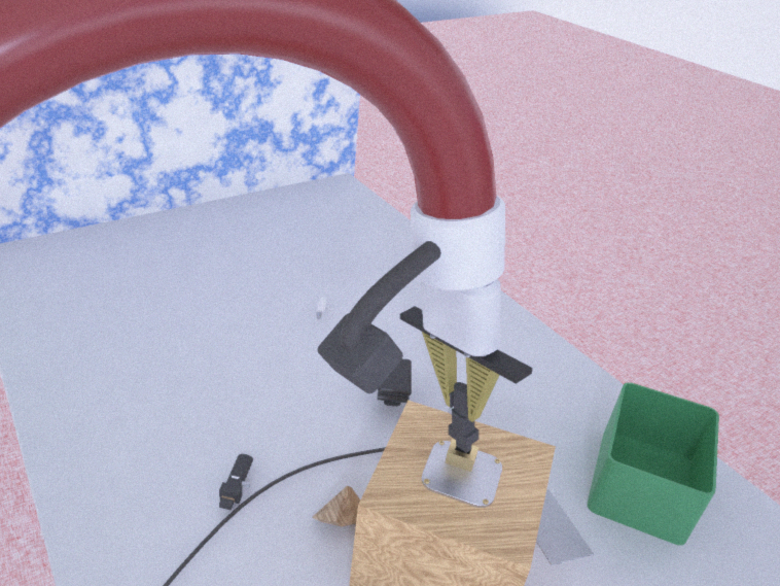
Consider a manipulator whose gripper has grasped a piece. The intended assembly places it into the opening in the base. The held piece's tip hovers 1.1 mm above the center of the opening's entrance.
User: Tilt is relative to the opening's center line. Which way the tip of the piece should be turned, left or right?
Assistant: It should be turned to the left.
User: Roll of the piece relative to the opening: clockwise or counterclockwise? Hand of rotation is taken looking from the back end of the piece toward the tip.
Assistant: Clockwise
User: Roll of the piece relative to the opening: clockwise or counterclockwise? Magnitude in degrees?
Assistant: 31° clockwise
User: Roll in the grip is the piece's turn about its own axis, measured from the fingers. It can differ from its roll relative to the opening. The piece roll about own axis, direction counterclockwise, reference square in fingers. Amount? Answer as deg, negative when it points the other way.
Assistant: 0
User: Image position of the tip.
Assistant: (463, 447)
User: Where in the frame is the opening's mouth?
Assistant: (463, 449)
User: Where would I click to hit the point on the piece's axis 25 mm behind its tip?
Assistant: (463, 425)
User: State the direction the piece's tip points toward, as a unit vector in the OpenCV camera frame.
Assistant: [0.13, 0.80, 0.58]
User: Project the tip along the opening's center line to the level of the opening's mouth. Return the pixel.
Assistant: (463, 448)
